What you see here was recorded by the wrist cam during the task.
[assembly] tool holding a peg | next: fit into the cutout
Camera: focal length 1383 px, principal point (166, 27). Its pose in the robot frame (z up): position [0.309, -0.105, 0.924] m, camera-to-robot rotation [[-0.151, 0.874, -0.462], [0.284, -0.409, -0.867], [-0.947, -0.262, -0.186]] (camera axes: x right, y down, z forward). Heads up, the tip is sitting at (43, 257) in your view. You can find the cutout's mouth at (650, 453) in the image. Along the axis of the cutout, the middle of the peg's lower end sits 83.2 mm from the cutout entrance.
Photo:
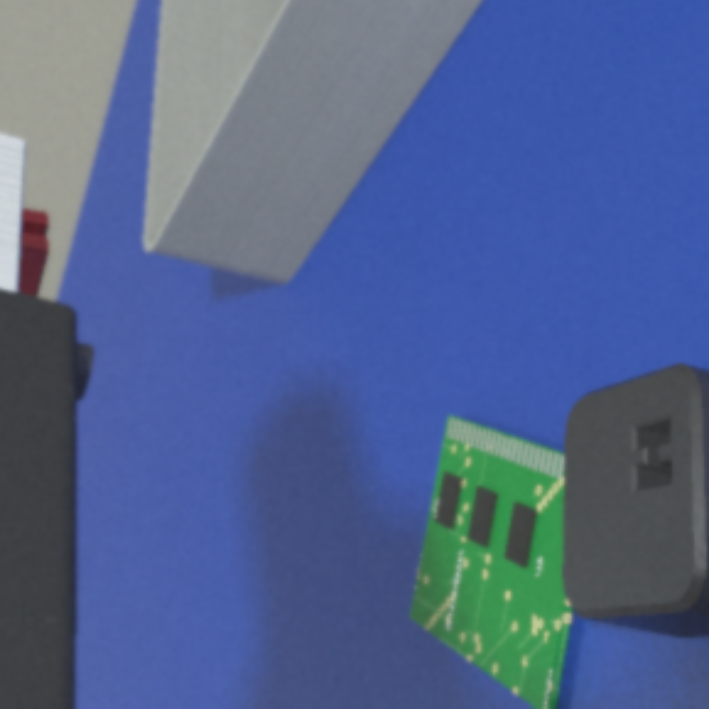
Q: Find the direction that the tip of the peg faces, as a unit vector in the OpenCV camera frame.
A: [0.97, 0.18, 0.18]

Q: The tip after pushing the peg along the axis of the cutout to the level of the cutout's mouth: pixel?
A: (653, 403)

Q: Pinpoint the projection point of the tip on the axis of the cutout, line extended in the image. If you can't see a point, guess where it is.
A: (32, 309)

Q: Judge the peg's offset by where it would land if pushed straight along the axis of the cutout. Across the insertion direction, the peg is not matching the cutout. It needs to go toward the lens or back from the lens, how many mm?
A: Toward the lens, 1 mm.

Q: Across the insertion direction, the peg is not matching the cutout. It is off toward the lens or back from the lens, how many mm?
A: Back from the lens, 1 mm.

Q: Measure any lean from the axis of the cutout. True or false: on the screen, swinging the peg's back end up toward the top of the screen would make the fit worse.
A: False

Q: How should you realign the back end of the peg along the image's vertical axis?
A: Tilt it up

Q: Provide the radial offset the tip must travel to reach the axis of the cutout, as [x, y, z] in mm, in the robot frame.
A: [6.3, -0.8, 0.0]

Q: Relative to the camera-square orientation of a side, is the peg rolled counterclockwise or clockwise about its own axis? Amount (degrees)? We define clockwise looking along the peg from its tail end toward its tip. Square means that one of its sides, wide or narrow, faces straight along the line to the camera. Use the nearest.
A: 35.3° clockwise

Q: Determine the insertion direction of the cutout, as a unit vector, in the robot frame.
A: [0.00, 0.00, -1.00]

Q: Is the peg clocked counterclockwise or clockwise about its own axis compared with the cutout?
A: counterclockwise

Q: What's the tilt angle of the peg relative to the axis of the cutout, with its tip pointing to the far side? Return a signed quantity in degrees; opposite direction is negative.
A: -1.5
